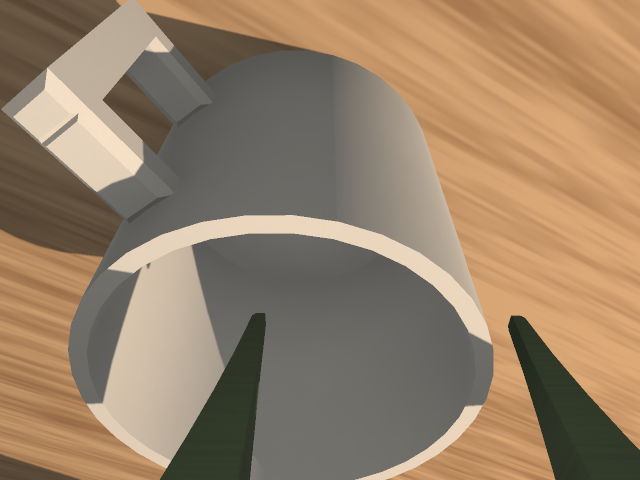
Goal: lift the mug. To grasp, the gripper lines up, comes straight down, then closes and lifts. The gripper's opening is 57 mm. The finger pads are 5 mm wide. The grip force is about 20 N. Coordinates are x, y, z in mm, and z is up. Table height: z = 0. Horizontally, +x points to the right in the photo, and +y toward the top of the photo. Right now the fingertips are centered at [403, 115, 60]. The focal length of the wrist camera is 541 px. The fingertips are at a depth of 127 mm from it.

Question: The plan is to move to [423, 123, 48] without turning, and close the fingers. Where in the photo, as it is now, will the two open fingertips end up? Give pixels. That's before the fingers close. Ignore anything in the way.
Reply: [351, 258] and [587, 261]

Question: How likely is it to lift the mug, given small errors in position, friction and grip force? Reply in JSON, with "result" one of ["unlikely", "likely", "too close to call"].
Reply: {"result": "likely"}

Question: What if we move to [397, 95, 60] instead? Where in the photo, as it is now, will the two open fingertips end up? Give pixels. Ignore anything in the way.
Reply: [248, 372] and [472, 375]

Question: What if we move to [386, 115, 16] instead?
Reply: [223, 213] and [414, 214]

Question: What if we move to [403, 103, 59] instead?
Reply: [268, 349] and [498, 352]

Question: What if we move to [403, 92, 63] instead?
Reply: [270, 388] and [494, 391]
